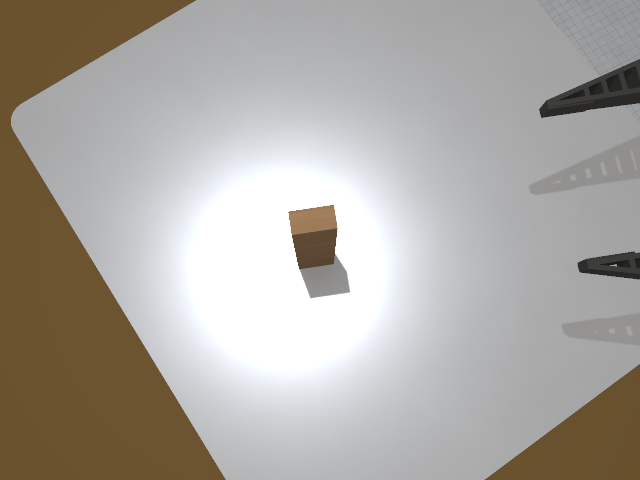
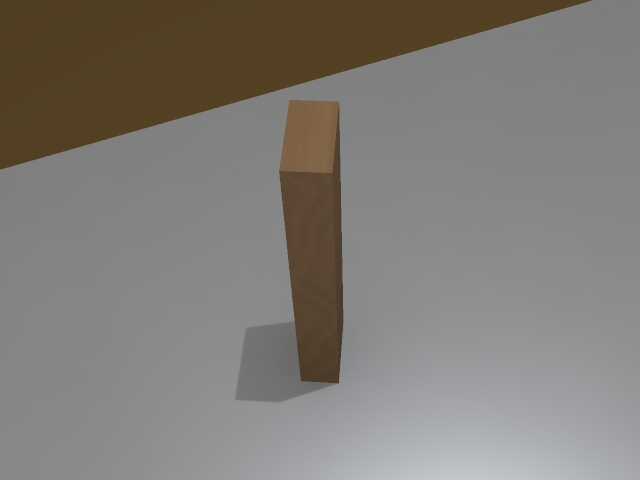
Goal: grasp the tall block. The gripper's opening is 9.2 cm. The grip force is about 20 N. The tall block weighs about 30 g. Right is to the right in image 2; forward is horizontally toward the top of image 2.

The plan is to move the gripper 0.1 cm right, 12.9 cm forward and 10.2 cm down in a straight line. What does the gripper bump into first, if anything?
The table
